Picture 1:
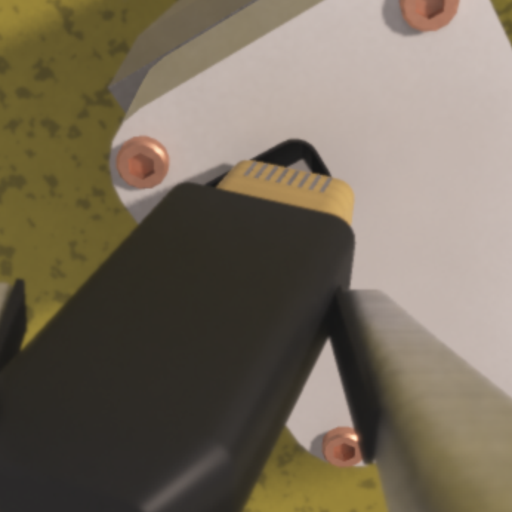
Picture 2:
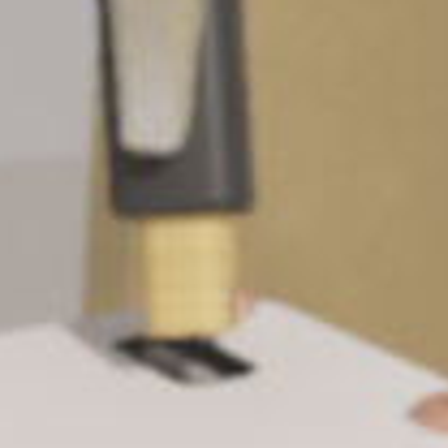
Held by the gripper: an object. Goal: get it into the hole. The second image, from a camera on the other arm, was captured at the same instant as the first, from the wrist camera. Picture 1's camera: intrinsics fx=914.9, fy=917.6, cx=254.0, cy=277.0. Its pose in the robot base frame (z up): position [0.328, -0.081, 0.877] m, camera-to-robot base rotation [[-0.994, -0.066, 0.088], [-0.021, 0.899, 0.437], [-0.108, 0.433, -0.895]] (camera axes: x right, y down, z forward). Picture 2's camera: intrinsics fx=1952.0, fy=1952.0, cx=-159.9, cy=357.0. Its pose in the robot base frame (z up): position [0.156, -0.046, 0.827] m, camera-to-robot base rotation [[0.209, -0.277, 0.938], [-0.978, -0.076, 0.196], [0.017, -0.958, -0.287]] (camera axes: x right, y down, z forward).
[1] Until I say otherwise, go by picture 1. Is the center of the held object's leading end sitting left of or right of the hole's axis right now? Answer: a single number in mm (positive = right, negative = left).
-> 3.4
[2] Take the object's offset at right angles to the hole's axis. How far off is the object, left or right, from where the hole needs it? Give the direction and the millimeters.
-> 3.4 mm right
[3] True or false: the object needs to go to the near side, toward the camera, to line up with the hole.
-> False
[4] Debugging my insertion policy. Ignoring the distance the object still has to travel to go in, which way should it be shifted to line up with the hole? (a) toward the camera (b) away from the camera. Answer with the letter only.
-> b
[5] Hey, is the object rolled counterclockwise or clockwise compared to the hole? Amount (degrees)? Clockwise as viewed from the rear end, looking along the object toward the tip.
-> Clockwise, 34°
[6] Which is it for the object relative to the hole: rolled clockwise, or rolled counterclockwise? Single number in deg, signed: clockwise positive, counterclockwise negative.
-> 34
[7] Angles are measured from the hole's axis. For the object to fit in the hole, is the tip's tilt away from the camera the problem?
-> No
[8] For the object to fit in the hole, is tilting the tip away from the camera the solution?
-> Yes
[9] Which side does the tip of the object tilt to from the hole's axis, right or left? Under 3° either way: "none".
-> Right
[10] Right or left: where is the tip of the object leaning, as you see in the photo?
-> right
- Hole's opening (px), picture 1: (263, 192)
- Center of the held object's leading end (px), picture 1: (292, 197)
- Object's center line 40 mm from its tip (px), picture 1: (138, 418)
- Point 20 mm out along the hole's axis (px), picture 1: (254, 277)
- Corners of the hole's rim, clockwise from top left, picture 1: (192, 194), (302, 134), (336, 190), (227, 245)
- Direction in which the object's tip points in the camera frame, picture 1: [0.35, -0.52, 0.78]
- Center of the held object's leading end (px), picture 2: (193, 333)
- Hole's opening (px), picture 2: (182, 356)
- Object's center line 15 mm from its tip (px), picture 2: (182, 171)
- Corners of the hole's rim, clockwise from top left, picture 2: (107, 342), (180, 328), (263, 371), (185, 387)
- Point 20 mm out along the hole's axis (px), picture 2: (178, 151)
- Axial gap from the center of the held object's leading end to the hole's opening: 3.5 mm
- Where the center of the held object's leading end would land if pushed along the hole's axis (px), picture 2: (193, 368)
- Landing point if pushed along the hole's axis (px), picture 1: (292, 184)
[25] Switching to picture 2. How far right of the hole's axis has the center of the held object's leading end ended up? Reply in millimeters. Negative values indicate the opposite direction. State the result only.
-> 1.0
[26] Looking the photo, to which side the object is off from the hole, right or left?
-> Right
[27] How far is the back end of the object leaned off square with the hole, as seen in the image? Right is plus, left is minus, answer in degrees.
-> -2°
